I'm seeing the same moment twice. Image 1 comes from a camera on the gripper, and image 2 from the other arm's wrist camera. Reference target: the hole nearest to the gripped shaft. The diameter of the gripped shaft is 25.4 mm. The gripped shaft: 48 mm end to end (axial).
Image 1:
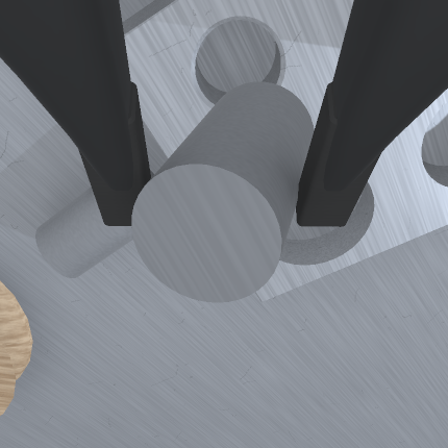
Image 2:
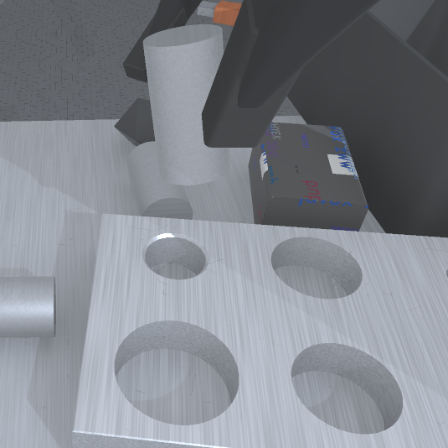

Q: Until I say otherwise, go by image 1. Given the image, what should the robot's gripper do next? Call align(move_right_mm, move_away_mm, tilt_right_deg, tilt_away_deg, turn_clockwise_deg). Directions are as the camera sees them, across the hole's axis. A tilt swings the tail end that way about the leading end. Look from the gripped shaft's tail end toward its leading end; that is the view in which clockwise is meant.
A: align(-2.5, -2.2, 14, 7, 0)
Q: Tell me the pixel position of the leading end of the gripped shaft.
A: [259, 139]
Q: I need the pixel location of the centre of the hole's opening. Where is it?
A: [238, 69]
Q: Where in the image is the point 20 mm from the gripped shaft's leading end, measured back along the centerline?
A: [240, 172]
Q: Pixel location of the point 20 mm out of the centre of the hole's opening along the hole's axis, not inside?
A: [241, 92]
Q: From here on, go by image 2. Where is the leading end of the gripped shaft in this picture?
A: [194, 169]
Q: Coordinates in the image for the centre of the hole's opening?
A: [175, 255]
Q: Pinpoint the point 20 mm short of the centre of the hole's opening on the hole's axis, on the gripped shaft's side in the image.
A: [180, 219]
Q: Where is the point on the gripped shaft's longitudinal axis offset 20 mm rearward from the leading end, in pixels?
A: [189, 117]
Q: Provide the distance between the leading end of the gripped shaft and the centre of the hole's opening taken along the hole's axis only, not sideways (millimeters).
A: 47
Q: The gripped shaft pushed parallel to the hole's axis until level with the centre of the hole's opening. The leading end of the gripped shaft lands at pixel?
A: [179, 260]
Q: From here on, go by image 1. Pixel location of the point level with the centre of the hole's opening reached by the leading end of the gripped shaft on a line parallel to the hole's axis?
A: [247, 74]
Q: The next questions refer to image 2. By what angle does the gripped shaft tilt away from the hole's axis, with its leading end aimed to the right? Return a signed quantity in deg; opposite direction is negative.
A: +13
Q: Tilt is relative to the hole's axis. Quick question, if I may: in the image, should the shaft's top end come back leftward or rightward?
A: It should come back 13° rightward.
